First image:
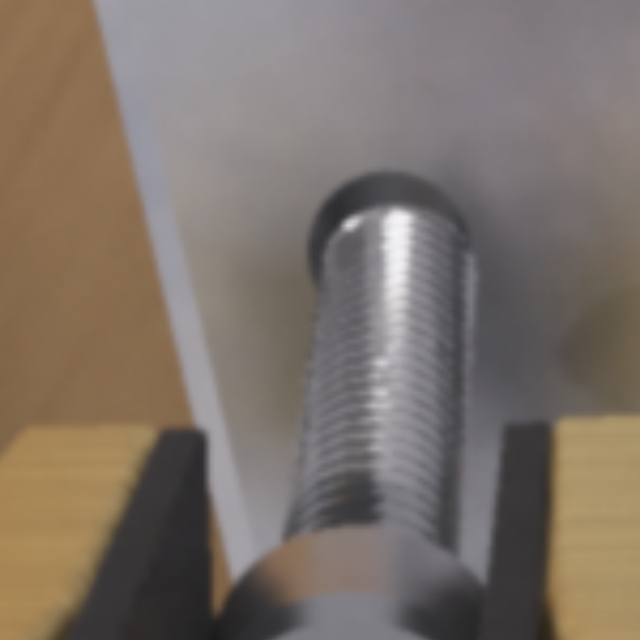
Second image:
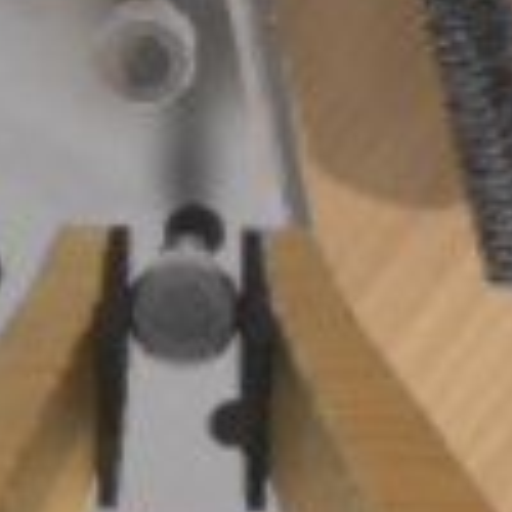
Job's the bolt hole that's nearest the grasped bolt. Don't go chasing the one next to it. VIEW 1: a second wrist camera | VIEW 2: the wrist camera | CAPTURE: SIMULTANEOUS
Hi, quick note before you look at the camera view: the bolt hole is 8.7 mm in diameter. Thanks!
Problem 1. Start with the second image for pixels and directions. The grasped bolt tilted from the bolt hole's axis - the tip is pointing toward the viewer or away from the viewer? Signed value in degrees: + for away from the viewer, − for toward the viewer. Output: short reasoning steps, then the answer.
If it were straight, the grasped bolt would be seen about 28° from end-on
It's seen about 8° from end-on
Its back end leans 28 - 8 = 20° toward the viewer, so its tip points away from the viewer
So: +20
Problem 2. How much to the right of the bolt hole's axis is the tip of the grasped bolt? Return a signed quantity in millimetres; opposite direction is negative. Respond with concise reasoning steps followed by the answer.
Tip at [186, 263], bolt hole at [194, 233]
Gap along the axis ≈ 8.8 mm
Pushed straight in, it lands at [186, 233]
Its miss has a component of 8.1 px to the left
Scale that way ≈ 7.28 px/mm
Offset = 8.1 / 7.28 = 1.1 mm
So: -1.1
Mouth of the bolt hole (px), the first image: [388, 251]
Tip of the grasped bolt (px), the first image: [398, 272]
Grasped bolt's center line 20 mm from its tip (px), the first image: [377, 480]
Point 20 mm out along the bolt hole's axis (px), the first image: [360, 306]
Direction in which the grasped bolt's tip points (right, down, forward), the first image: [-0.04, -0.42, 0.91]
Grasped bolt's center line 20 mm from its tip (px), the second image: [185, 285]
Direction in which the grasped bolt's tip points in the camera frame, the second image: [0.03, -0.06, 1.00]
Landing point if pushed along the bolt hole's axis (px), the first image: [409, 250]
